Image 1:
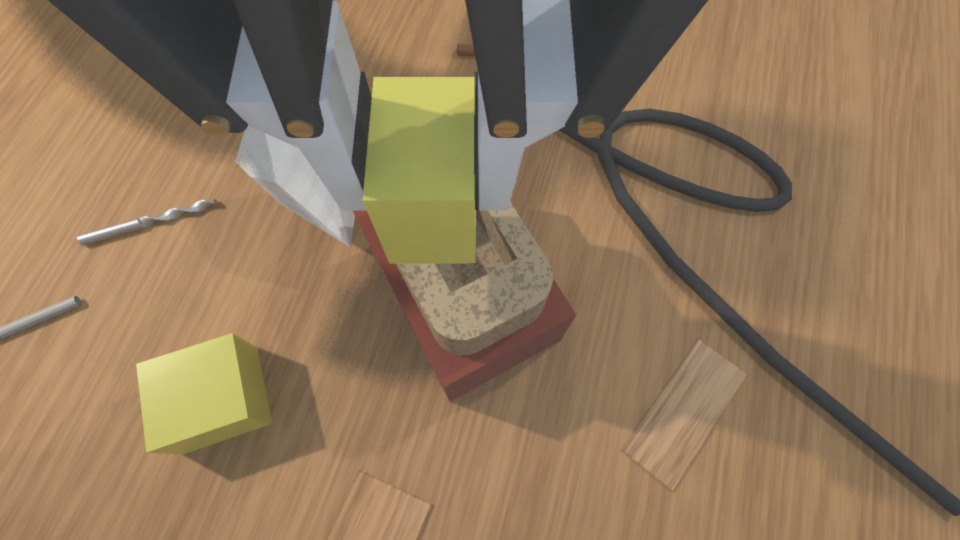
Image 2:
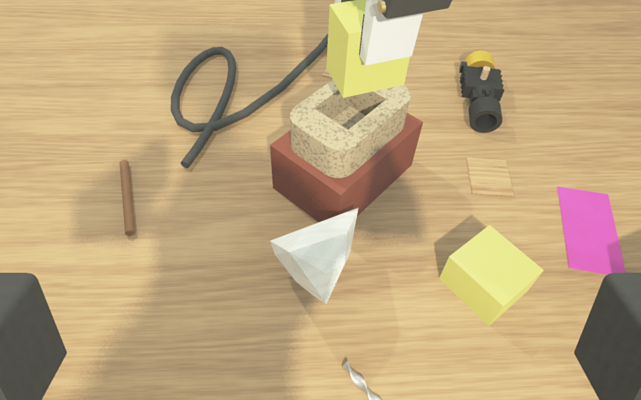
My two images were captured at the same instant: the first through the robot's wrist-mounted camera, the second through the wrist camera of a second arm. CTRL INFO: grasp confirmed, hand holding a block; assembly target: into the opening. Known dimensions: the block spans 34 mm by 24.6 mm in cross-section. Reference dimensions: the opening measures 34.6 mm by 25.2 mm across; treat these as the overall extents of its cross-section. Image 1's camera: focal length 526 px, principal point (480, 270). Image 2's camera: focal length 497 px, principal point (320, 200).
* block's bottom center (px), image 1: (434, 210)
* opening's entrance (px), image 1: (460, 233)
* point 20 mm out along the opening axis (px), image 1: (457, 205)
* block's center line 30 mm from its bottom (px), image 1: (424, 152)
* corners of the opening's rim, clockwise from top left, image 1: (404, 209), (468, 179), (517, 258), (450, 292)
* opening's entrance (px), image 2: (350, 103)
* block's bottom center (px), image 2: (364, 76)
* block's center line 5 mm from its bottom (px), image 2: (365, 68)
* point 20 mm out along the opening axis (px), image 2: (353, 75)
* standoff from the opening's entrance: 23.6 mm
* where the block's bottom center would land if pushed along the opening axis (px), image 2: (360, 110)
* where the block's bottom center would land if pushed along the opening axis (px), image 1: (440, 242)

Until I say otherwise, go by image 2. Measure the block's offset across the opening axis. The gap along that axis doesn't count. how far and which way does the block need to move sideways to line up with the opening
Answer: 6.0 mm left

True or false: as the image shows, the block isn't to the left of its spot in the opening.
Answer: True

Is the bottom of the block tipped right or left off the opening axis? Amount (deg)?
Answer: 0°

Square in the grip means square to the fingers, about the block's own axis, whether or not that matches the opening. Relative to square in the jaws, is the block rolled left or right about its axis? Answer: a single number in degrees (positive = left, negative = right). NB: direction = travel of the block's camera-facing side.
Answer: 0

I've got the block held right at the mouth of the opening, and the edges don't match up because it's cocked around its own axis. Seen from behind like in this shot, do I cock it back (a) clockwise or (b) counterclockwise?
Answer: b

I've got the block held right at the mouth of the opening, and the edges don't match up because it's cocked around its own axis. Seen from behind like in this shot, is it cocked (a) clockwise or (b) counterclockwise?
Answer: a

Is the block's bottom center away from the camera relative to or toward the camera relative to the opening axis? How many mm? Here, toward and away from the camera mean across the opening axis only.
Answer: toward, 4.6 mm

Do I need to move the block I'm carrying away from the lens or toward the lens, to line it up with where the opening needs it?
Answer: I need to move it away from the lens.
